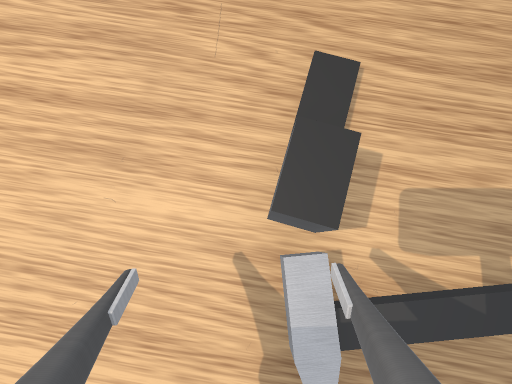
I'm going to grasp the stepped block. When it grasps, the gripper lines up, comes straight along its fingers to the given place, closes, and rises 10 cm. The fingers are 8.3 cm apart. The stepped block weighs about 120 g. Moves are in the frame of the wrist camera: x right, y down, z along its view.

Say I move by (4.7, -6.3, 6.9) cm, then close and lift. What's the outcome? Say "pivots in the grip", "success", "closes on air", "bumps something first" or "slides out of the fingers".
success
